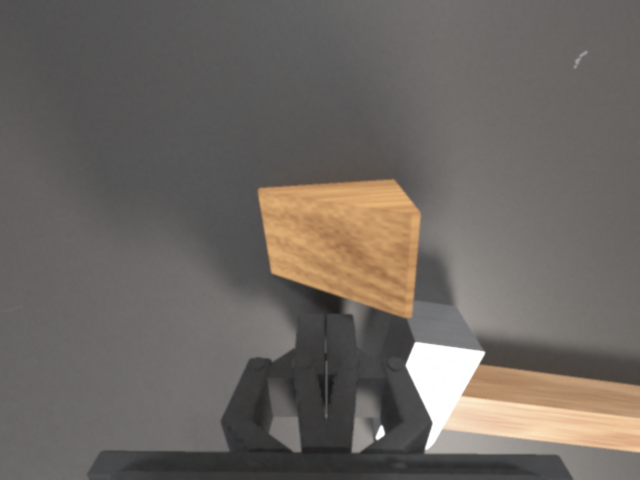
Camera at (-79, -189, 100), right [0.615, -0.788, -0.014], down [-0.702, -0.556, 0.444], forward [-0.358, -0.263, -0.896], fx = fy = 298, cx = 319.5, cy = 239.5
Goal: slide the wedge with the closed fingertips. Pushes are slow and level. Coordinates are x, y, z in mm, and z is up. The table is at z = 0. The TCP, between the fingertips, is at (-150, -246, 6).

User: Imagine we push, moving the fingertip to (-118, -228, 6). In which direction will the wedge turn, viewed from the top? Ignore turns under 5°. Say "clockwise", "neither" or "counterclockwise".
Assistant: neither

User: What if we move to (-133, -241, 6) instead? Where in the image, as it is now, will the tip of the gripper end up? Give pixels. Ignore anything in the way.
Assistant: (343, 303)
